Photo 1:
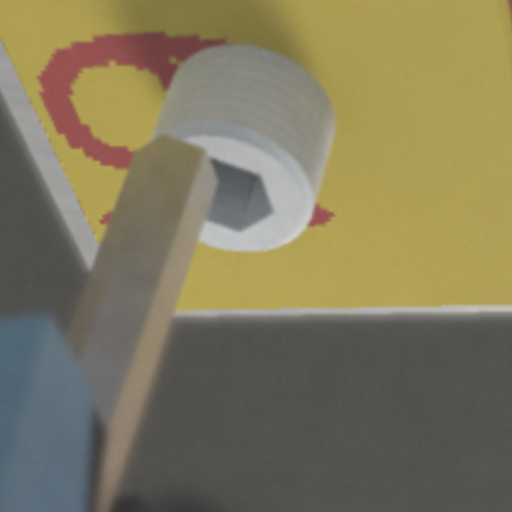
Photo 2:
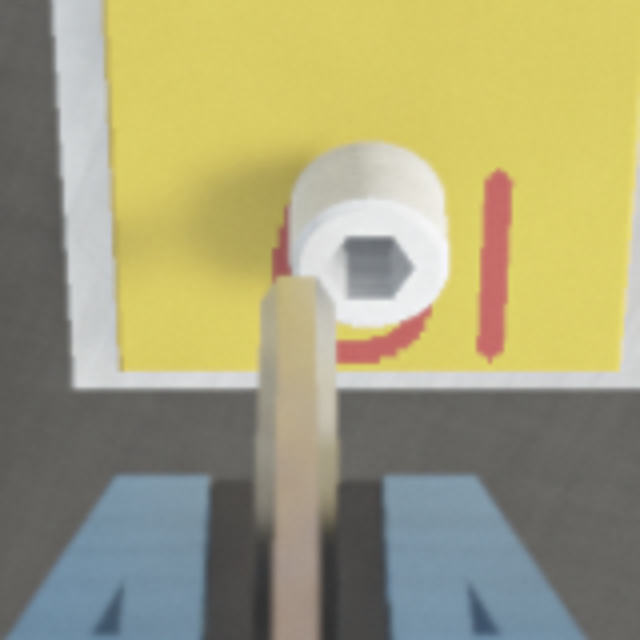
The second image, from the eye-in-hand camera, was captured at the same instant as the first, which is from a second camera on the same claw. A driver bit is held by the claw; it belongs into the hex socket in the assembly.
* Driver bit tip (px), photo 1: (177, 162)
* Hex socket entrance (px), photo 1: (225, 195)
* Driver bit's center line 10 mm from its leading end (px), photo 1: (115, 340)
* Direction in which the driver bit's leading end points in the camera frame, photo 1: [0.18, -0.81, 0.55]
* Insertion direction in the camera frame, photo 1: [0.18, -0.82, 0.55]
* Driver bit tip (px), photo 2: (297, 299)
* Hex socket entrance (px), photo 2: (369, 268)
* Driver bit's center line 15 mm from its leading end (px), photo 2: (296, 501)
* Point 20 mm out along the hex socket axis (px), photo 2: (379, 538)
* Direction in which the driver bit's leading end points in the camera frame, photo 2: [0.00, -0.57, 0.82]
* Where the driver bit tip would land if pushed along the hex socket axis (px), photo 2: (297, 279)
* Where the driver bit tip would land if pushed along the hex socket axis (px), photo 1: (187, 135)
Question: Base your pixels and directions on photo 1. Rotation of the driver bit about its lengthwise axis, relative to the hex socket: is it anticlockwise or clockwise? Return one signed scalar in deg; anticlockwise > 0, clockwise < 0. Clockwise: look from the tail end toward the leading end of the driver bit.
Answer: 0
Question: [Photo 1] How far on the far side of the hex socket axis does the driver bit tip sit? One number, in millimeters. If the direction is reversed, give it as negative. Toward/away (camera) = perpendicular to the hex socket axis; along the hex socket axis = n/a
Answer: -2.7
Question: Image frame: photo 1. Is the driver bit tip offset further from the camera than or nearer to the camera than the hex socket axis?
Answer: Nearer
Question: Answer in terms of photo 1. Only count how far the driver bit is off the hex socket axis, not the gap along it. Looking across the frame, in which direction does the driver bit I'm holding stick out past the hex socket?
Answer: To the left.
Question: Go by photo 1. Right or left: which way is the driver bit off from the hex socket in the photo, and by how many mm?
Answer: Left, 2.4 mm
